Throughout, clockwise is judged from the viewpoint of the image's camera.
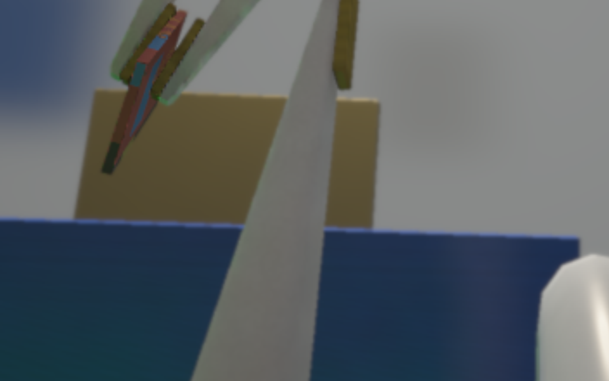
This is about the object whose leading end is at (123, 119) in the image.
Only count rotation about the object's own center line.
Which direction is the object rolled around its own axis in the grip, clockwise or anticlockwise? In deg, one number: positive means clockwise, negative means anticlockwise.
-8
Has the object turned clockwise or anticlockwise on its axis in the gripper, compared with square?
anticlockwise
